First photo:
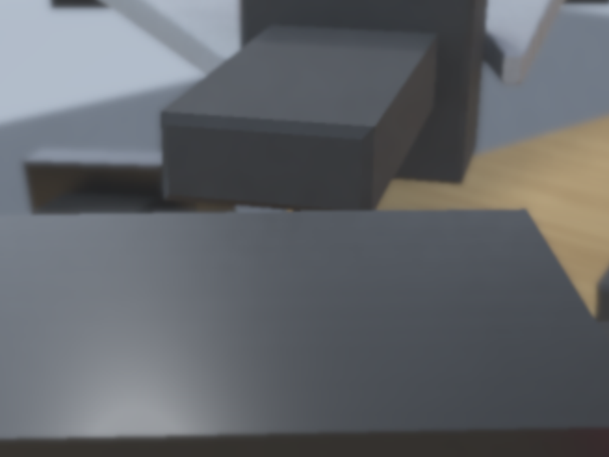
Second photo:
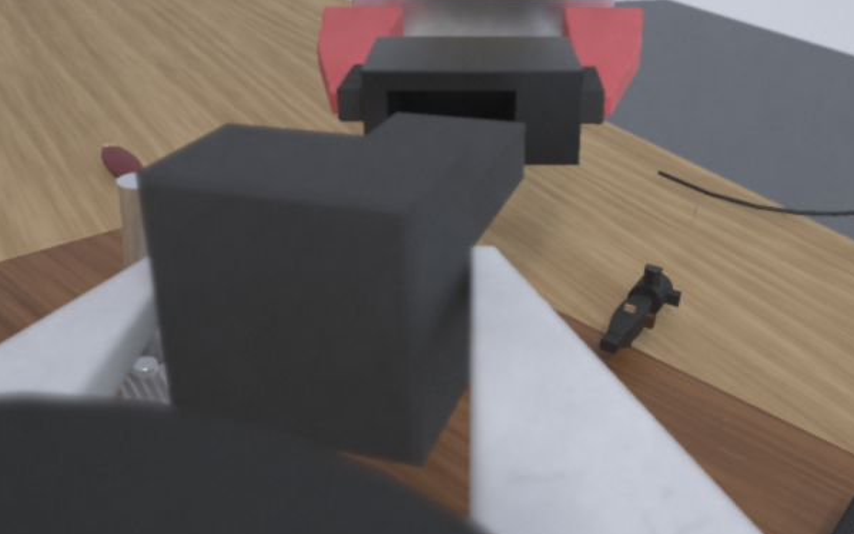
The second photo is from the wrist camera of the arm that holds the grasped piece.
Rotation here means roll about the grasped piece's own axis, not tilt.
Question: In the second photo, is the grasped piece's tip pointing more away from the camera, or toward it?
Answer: away
